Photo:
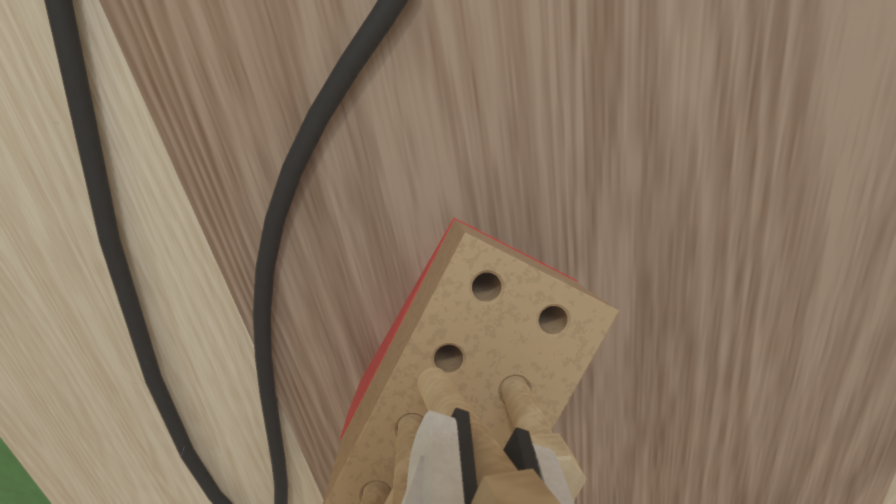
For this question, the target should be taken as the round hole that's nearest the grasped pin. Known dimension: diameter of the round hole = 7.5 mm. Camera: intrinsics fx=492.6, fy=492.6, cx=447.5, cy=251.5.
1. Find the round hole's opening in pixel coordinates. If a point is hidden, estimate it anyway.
(448, 359)

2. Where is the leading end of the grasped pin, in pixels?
(432, 382)

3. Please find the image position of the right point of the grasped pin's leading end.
(443, 380)

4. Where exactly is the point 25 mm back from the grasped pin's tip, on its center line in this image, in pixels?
(452, 416)

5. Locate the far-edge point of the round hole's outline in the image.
(450, 373)

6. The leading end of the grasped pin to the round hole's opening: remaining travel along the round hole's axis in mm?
11.7 mm

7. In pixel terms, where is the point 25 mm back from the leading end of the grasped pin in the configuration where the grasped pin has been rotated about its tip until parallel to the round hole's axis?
(436, 439)

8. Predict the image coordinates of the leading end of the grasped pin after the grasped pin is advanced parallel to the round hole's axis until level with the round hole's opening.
(431, 362)

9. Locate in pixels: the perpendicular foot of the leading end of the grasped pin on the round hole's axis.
(451, 378)

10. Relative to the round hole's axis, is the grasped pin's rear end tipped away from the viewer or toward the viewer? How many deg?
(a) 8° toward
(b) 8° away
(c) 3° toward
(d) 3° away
a

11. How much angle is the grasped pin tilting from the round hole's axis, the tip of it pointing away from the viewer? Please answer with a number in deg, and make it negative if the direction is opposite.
8

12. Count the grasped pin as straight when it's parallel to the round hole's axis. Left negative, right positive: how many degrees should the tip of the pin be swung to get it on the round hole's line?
8°

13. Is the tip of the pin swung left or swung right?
It's swung left.
